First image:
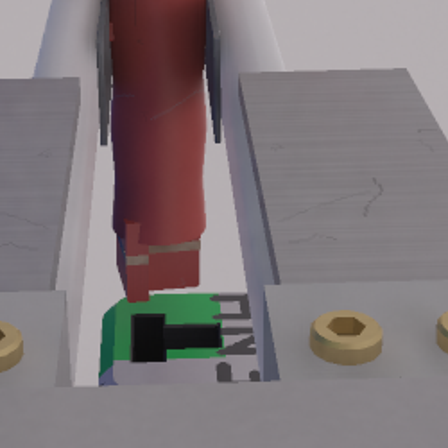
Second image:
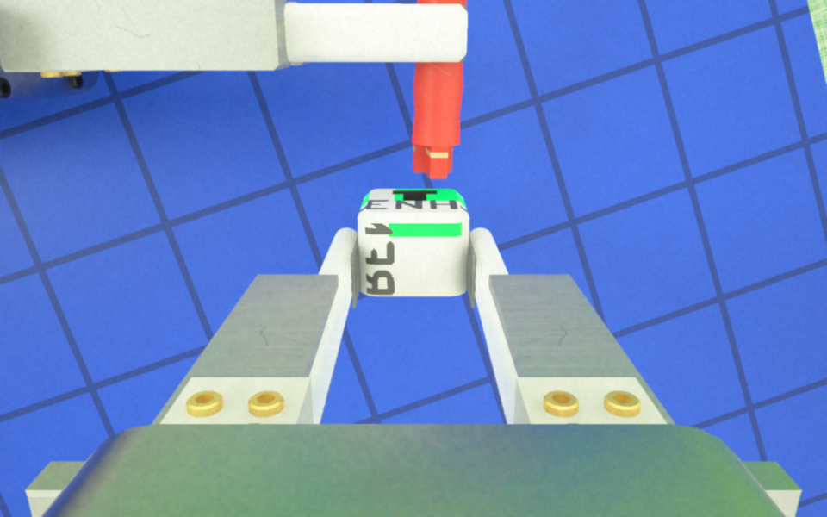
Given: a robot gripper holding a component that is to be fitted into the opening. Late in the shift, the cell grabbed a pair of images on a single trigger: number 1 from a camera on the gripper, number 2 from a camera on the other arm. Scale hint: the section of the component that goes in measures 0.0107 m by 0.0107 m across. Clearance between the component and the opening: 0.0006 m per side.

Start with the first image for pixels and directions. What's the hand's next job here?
Roll the component 9° clockwise, as seen from its back end. Shift the component 2 mm to the right and 5 mm nearer to the camera. Then guide it straight in.
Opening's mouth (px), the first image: (176, 336)
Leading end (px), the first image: (159, 282)
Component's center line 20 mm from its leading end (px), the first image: (158, 150)
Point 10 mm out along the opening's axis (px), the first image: (174, 272)
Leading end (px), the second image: (434, 174)
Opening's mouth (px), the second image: (414, 195)
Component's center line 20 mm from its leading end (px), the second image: (437, 100)
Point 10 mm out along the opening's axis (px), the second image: (414, 159)
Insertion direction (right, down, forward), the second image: [0.00, 0.94, 0.33]
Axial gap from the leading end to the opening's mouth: 5 mm
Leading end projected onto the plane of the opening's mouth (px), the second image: (434, 193)
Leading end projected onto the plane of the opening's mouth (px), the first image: (160, 316)
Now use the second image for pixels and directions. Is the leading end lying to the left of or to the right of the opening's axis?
Right
